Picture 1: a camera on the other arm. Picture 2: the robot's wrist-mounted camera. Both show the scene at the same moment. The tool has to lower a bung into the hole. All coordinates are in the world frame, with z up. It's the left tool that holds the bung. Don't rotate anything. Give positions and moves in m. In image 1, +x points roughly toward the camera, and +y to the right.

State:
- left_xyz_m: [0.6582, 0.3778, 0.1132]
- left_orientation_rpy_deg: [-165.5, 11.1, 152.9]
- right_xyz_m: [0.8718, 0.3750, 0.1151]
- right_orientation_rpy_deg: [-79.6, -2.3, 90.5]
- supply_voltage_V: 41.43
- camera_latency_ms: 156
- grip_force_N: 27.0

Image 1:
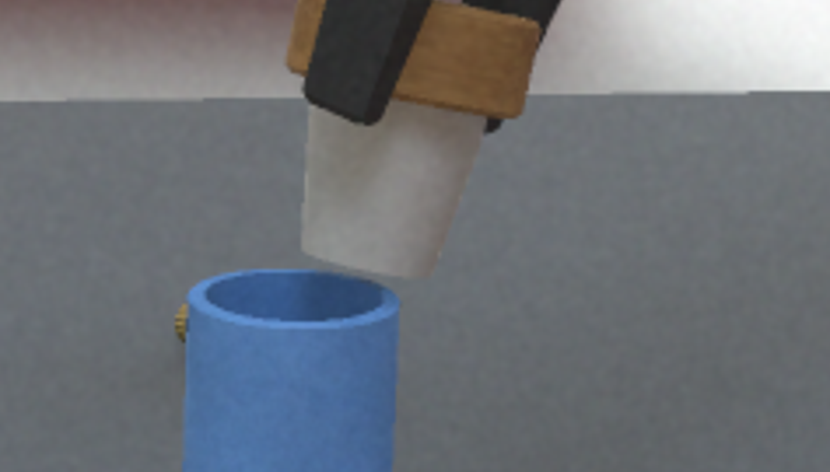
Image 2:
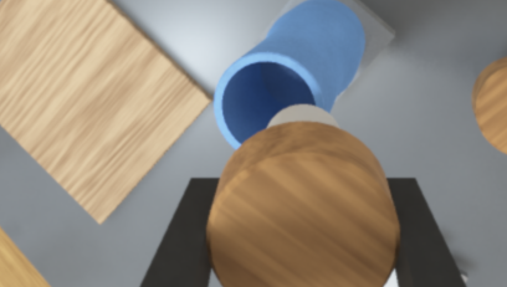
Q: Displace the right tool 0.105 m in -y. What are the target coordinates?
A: [0.8718, 0.2700, 0.1151]
